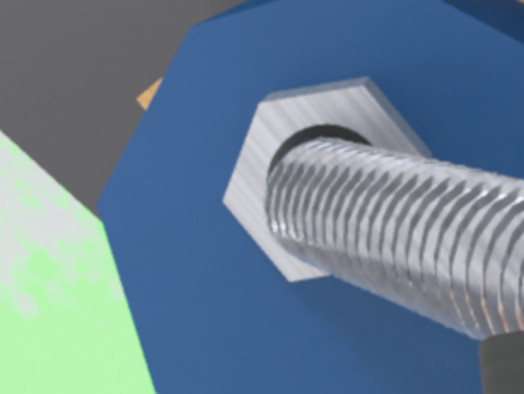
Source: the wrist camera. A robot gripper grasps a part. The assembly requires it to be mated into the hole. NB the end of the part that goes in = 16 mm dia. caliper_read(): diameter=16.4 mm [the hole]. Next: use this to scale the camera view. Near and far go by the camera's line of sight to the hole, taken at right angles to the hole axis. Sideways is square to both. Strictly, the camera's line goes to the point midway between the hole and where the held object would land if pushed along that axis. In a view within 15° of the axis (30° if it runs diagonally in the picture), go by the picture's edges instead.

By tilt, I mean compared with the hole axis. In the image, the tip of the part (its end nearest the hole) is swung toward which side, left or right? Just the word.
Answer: left

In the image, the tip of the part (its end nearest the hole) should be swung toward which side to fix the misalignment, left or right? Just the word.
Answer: right

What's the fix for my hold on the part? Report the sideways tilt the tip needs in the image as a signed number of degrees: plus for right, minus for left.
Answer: 24°

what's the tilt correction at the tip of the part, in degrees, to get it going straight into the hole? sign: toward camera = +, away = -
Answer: +21°

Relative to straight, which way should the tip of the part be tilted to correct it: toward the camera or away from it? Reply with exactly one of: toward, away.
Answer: toward
